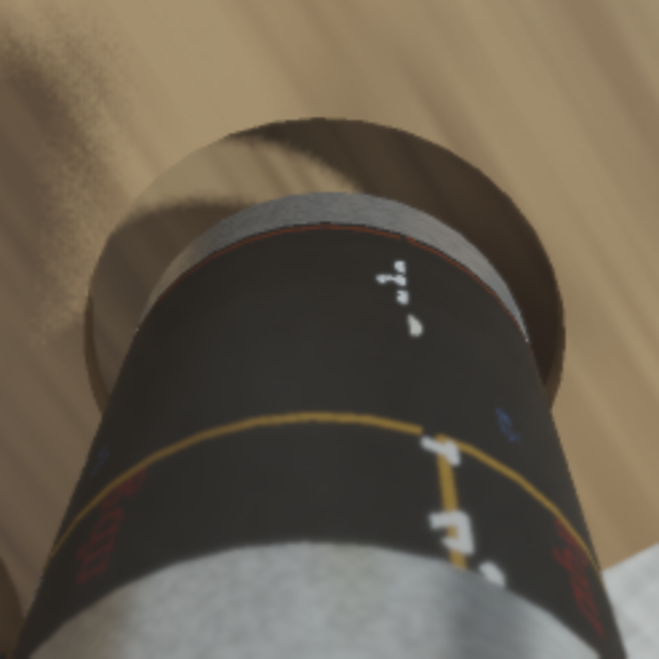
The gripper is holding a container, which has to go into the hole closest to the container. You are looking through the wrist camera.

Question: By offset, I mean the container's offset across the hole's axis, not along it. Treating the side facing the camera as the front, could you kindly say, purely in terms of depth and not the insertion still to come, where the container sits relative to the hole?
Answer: Behind it

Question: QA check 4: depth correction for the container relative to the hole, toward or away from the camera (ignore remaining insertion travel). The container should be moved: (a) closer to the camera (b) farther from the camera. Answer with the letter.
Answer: a

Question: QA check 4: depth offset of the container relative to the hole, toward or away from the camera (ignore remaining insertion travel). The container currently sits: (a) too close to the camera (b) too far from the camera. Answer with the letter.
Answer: b

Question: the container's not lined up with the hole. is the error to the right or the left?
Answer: to the right

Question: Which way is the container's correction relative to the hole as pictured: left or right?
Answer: Left

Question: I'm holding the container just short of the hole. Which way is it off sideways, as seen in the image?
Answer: Right.
